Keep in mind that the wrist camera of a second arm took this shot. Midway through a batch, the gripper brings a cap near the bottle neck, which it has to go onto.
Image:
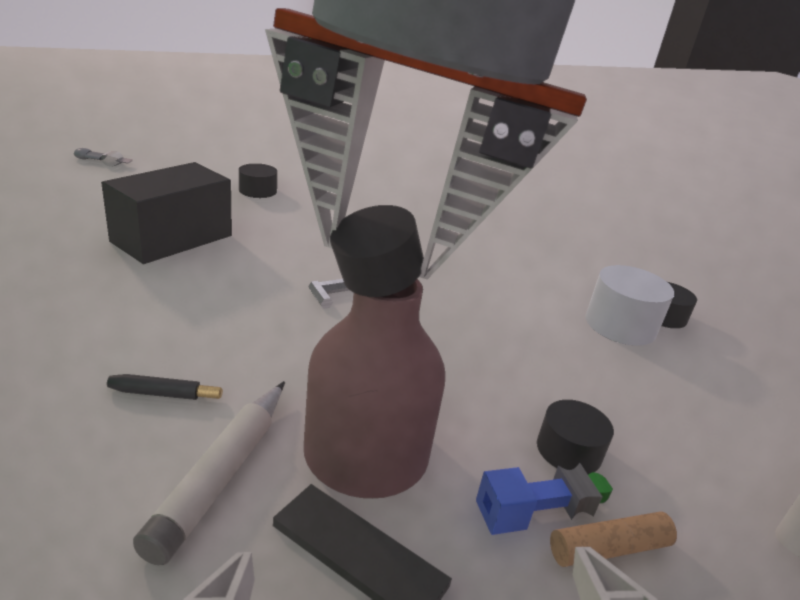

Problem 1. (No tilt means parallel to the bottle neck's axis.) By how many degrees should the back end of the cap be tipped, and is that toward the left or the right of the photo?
18°, toward the right.
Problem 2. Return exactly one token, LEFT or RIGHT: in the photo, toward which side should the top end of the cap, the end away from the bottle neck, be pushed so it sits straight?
RIGHT
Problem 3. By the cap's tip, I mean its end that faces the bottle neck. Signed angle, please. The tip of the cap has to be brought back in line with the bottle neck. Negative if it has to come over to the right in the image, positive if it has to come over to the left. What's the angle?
18°
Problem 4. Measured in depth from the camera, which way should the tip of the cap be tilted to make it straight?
Toward the camera
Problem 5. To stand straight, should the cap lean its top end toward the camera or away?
away
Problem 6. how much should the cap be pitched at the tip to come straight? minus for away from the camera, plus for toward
+11°
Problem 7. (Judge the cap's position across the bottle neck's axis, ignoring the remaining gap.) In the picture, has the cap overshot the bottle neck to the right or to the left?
It has overshot to the left.
